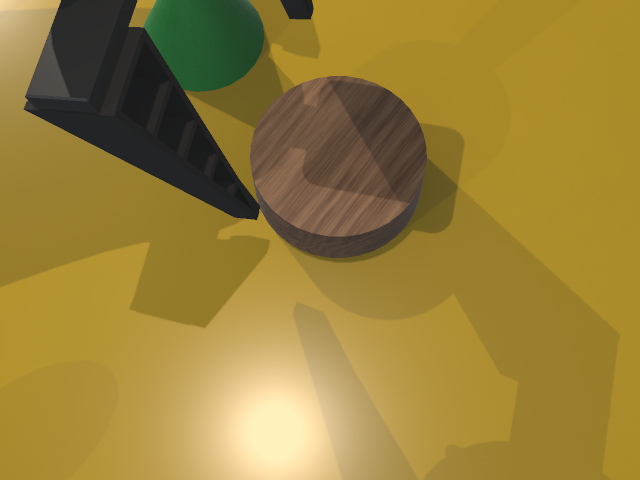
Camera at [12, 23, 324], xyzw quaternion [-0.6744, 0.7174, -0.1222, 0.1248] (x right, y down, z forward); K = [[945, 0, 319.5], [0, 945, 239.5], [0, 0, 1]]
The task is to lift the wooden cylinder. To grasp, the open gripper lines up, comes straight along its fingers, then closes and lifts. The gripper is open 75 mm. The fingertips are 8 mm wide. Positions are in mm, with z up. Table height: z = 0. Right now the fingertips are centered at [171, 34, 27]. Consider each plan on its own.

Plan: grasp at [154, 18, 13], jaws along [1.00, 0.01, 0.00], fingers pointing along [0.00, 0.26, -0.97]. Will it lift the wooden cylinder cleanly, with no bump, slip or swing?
Yes.

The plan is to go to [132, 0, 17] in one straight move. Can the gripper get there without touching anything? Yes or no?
No

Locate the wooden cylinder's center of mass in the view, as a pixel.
[338, 166]

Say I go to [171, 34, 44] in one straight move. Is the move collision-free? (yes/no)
yes

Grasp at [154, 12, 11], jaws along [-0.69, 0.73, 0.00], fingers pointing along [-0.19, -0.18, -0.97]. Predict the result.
It's held firmly, and lifts cleanly.

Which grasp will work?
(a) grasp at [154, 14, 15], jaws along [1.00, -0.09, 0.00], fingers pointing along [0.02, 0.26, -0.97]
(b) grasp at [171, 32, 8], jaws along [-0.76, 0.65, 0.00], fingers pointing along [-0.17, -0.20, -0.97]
(a)

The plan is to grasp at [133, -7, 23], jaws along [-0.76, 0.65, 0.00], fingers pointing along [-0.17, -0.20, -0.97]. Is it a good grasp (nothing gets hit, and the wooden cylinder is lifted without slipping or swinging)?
No.

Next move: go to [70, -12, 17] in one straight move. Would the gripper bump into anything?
Yes

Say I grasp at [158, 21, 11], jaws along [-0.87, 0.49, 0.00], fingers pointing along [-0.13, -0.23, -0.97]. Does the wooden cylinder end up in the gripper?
Yes.

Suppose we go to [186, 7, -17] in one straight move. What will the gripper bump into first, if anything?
The wooden cylinder

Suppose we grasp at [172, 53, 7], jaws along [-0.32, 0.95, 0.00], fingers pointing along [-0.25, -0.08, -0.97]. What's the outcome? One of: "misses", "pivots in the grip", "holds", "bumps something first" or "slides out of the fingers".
bumps something first

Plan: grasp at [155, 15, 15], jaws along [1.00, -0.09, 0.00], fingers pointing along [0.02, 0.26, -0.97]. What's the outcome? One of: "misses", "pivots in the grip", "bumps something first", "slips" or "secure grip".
secure grip

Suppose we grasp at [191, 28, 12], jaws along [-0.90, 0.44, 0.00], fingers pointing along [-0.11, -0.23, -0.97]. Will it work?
No

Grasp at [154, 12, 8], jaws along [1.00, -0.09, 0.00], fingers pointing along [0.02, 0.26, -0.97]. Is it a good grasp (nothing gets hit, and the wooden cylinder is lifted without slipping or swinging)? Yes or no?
Yes
